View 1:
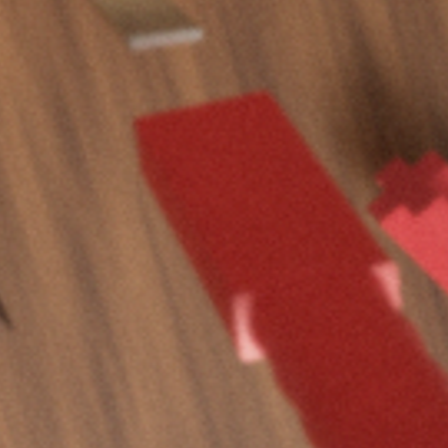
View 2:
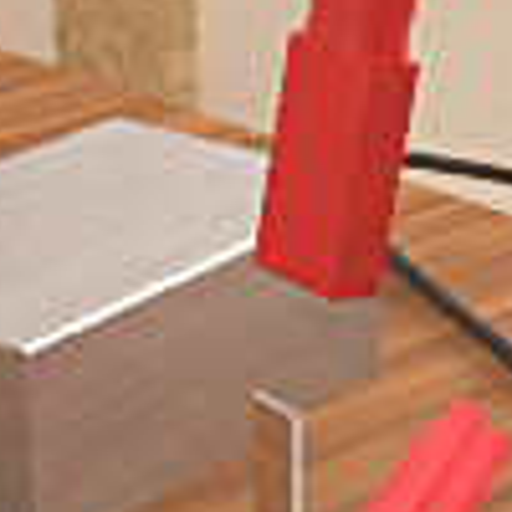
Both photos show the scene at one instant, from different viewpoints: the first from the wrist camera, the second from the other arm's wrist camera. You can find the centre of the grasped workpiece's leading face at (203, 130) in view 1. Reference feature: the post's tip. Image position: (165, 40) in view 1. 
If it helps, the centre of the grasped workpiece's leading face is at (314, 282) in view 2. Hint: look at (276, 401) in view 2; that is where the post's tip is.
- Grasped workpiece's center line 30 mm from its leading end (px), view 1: (360, 379)
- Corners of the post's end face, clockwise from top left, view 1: (129, 39), (201, 29), (202, 40), (130, 50)
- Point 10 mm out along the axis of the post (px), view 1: (202, 80)
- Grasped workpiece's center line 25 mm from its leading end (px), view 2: (358, 27)
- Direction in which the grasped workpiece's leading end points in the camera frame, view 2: [-0.18, 0.92, 0.34]
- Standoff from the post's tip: 12.2 mm
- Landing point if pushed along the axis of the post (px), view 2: (314, 396)
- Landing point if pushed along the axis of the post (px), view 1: (158, 78)
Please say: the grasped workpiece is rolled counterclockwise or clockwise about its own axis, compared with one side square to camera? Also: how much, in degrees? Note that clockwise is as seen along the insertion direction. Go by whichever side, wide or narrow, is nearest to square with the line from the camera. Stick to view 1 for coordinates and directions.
Clockwise, 20°
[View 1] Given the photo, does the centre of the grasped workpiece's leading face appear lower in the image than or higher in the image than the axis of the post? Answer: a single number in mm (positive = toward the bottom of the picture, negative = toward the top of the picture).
+3.9
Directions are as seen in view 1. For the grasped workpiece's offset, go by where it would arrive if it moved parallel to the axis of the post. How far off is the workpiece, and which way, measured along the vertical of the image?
3.9 mm toward the bottom
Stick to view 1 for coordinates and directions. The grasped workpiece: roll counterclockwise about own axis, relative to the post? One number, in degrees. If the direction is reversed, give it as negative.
+5
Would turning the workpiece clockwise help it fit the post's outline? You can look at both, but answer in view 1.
Yes.
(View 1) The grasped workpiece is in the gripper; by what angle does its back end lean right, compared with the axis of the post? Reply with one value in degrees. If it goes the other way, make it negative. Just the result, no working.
+2
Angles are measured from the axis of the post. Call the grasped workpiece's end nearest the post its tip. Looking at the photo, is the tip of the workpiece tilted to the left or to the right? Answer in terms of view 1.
To the left.
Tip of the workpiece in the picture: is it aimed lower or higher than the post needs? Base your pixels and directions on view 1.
higher
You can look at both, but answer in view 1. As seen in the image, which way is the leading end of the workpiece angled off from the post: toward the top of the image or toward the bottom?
top
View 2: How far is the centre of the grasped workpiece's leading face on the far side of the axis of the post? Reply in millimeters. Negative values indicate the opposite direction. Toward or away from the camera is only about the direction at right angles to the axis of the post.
+1.3
